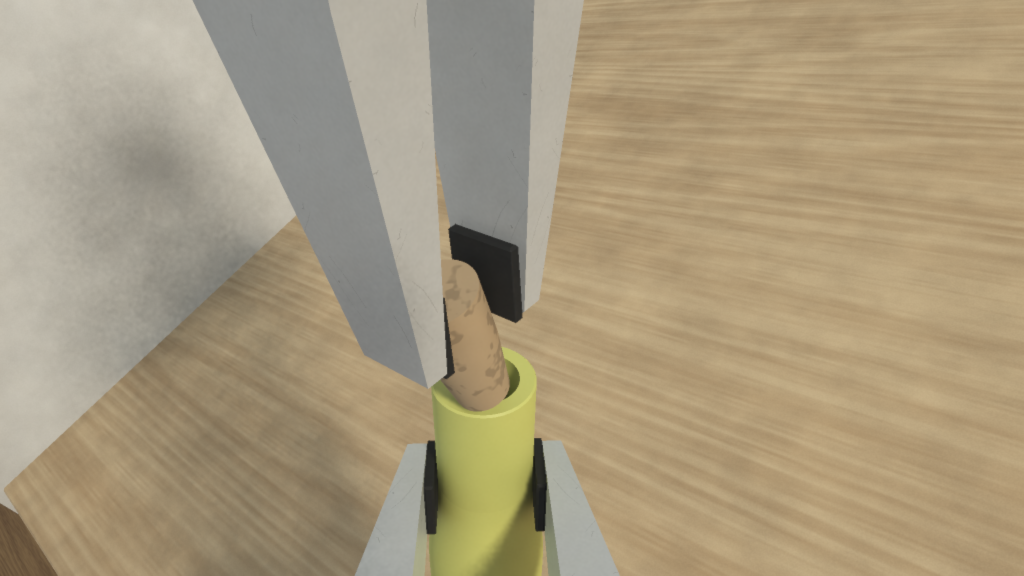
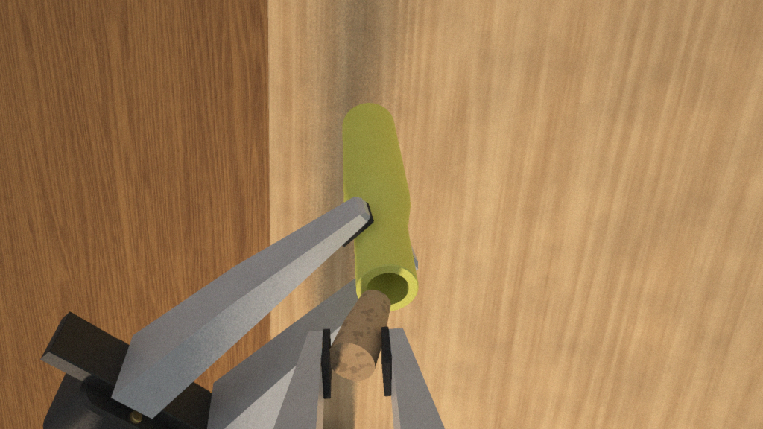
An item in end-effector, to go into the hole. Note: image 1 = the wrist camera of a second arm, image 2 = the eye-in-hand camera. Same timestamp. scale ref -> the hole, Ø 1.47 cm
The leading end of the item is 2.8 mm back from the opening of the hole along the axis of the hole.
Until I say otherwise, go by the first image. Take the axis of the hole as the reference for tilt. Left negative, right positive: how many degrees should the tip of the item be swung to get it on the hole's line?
-15°

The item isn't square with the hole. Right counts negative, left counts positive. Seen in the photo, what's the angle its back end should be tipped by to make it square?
-15°

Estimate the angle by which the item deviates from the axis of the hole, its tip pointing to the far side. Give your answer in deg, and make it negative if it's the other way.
11

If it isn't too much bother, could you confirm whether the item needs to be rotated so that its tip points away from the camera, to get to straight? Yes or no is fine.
No

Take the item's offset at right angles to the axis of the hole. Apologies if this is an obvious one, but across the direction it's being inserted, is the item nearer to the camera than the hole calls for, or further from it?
nearer
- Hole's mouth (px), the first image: (483, 377)
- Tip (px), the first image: (482, 387)
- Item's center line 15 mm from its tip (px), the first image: (459, 341)
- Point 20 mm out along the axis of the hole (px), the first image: (482, 299)
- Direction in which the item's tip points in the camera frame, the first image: [0.24, 0.65, 0.72]
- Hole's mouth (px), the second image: (387, 289)
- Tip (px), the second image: (375, 302)
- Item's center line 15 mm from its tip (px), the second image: (363, 331)
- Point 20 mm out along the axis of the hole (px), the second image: (392, 332)
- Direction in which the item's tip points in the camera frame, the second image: [0.24, -0.47, 0.85]
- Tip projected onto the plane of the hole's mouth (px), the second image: (374, 297)
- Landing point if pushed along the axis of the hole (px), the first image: (482, 397)

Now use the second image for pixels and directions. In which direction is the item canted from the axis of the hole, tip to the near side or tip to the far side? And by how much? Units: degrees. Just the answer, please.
6° to the far side

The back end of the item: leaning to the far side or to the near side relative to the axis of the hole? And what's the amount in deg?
6° to the near side
